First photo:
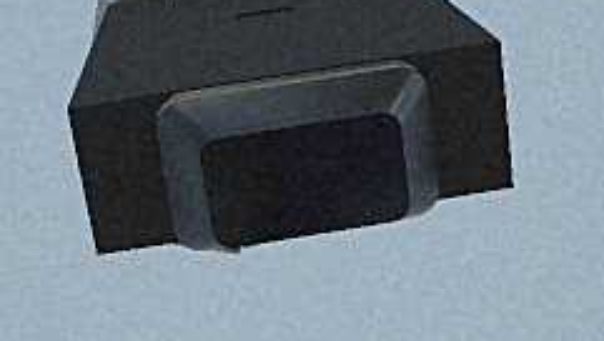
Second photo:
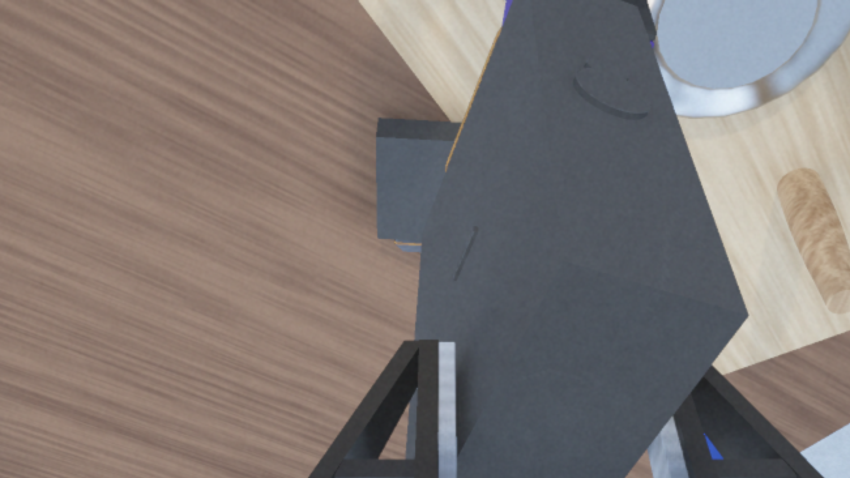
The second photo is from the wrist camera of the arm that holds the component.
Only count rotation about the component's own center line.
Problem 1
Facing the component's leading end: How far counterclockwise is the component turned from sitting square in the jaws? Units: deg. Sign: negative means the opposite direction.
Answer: 19
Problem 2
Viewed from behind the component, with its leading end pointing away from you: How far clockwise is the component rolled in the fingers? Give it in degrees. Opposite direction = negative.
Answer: 19
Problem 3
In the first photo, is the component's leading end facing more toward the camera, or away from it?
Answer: toward
